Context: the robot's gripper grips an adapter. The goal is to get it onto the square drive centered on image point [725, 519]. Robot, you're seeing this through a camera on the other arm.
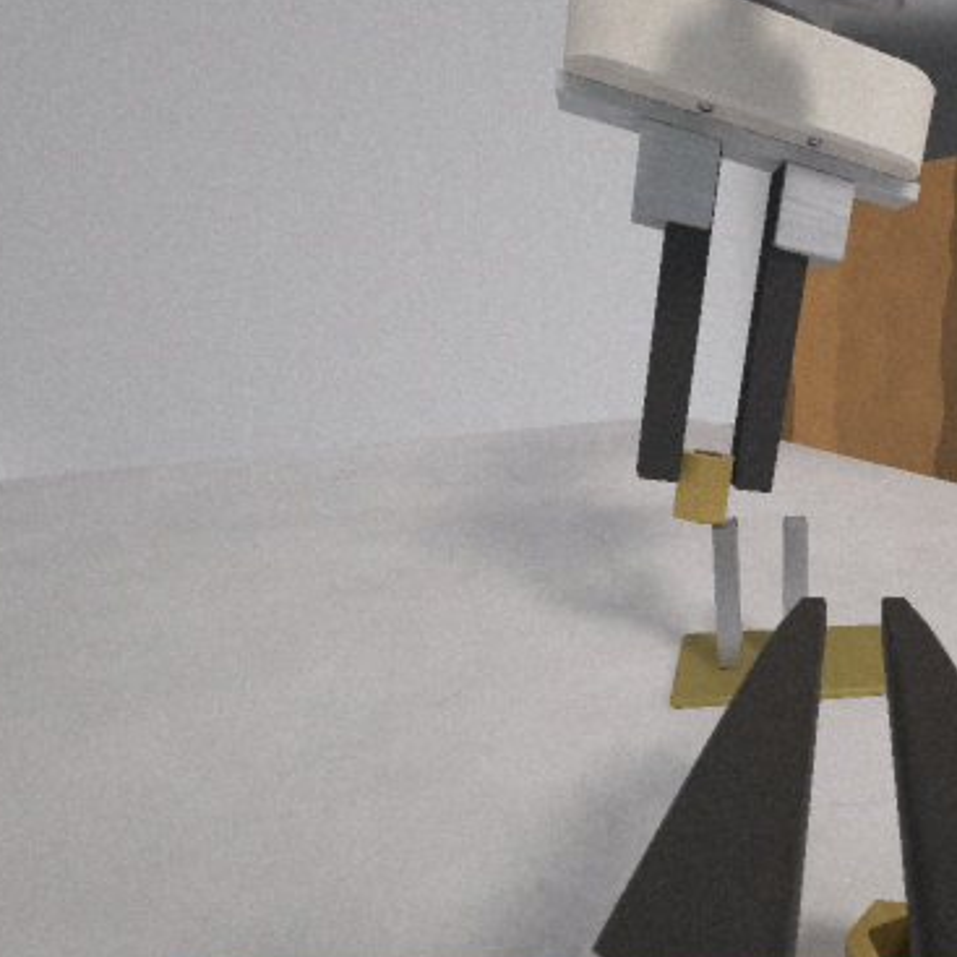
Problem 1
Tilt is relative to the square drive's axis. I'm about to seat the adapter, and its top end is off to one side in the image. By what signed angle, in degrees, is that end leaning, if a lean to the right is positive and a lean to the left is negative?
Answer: 10°
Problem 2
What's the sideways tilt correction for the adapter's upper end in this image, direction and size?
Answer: Left, 10°
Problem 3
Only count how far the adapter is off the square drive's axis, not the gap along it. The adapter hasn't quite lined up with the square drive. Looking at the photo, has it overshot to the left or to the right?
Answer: It has overshot to the left.
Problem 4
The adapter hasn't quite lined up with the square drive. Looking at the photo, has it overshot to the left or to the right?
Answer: It has overshot to the left.
